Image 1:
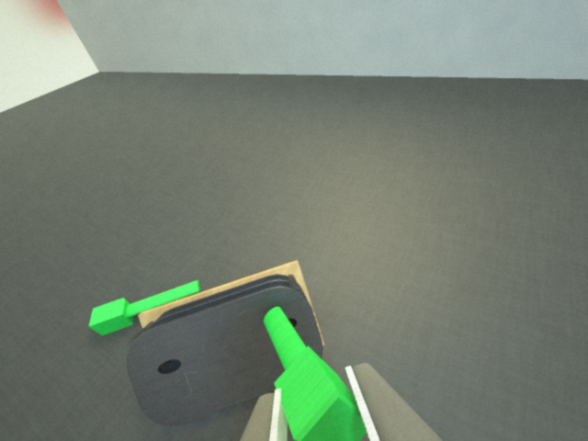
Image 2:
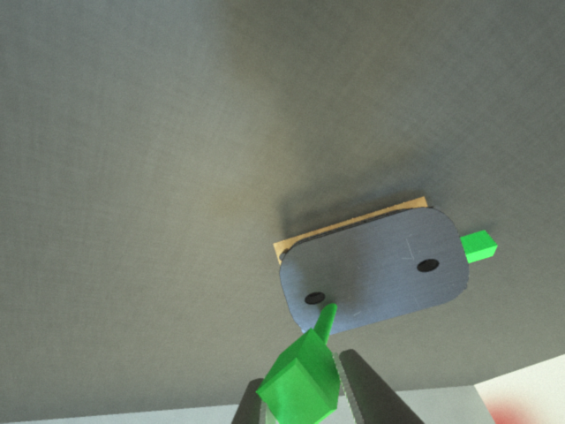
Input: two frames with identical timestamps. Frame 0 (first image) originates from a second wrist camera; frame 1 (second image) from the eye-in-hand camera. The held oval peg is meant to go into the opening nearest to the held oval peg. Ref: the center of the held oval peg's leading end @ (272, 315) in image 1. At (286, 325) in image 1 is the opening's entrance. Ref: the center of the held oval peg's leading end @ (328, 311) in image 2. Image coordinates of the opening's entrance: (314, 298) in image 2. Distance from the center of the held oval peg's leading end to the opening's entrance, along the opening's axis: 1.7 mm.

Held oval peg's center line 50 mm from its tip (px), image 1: (298, 363)
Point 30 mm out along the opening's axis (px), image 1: (291, 350)
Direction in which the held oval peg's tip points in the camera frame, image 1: [-0.27, -0.05, 0.96]
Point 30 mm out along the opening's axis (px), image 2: (315, 317)
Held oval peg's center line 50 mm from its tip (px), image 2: (314, 348)
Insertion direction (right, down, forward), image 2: [0.10, 0.02, 0.99]
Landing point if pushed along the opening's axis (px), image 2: (328, 310)
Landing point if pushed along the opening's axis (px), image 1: (272, 314)
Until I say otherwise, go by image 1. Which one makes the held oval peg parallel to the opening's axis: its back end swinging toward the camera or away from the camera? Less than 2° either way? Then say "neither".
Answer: Toward
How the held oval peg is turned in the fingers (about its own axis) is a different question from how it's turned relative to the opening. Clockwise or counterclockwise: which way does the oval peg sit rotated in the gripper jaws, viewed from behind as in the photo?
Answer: Counterclockwise
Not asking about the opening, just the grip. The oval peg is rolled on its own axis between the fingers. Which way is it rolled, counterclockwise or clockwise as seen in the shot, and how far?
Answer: Counterclockwise, 24.6°
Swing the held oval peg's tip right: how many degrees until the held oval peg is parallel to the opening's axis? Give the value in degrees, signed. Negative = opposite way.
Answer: 9.8
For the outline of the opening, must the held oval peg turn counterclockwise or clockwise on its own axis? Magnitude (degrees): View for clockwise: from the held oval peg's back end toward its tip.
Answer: Clockwise, 25.6°
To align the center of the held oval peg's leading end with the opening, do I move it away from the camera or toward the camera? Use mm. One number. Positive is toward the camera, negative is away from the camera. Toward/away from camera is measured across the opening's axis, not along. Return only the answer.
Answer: -7
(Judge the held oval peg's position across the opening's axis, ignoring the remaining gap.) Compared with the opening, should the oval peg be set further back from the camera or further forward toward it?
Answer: Further back
